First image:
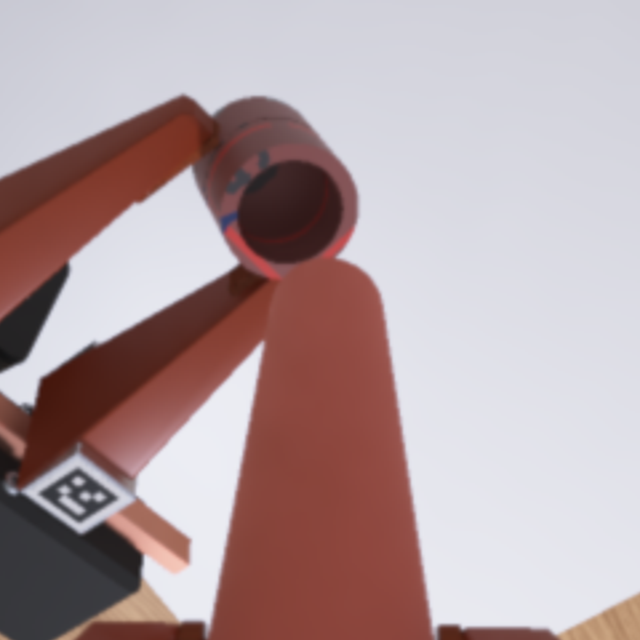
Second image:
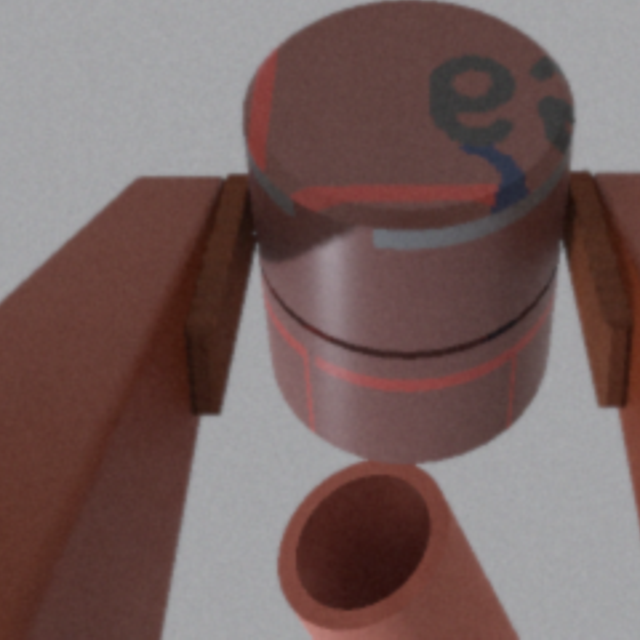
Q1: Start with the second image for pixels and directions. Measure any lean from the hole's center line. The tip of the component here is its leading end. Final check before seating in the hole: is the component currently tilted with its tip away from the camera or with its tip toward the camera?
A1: It is tilted with its tip 6° away from the camera.
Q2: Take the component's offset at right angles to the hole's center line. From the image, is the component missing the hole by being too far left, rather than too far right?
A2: Yes
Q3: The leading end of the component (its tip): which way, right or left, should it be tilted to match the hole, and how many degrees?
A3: Right, 18°
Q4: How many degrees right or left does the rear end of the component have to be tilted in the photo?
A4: 18° left.
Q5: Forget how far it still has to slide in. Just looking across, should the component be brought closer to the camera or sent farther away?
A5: farther away
